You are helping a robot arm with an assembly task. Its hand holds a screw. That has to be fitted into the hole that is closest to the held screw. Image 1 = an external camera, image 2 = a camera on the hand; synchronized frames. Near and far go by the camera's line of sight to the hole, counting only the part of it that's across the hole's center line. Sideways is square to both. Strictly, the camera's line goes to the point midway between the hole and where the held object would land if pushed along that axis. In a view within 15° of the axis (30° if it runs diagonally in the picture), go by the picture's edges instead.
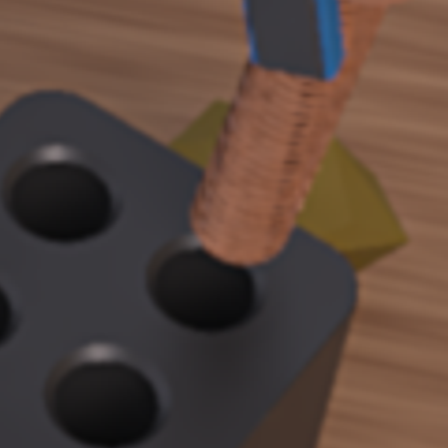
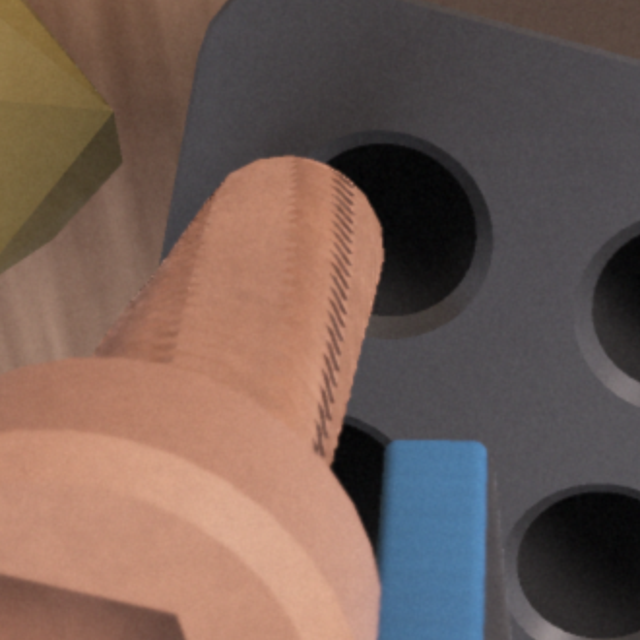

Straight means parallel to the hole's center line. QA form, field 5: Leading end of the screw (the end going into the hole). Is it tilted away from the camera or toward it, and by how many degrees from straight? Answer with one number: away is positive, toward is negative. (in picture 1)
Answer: 4°
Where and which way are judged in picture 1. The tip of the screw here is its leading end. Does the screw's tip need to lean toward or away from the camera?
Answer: It needs to lean toward the camera.
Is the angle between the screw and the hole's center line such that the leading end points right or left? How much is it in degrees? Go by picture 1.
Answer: Left, 6°
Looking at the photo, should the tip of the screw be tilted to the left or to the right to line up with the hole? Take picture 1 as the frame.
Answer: To the right.
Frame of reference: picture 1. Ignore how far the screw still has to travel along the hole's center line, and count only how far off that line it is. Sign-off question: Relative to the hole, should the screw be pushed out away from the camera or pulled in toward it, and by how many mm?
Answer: In toward the camera, 8.1 mm
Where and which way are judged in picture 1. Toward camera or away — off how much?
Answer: 8.1 mm away from the camera.
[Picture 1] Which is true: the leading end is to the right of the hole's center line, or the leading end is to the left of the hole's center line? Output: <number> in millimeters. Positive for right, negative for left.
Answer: 3.8
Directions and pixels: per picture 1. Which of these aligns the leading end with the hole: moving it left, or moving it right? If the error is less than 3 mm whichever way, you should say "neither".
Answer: Left
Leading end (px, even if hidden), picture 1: (239, 223)
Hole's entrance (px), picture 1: (206, 282)
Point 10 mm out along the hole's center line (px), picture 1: (212, 252)
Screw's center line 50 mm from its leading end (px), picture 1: (296, 82)
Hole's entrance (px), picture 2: (384, 237)
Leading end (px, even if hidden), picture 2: (291, 245)
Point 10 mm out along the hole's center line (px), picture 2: (373, 267)
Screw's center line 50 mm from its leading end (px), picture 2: (226, 380)
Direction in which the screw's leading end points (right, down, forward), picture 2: [-0.02, -0.33, 0.94]
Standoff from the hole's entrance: 10.6 mm
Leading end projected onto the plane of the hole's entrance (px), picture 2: (306, 214)
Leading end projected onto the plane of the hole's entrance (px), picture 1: (232, 254)
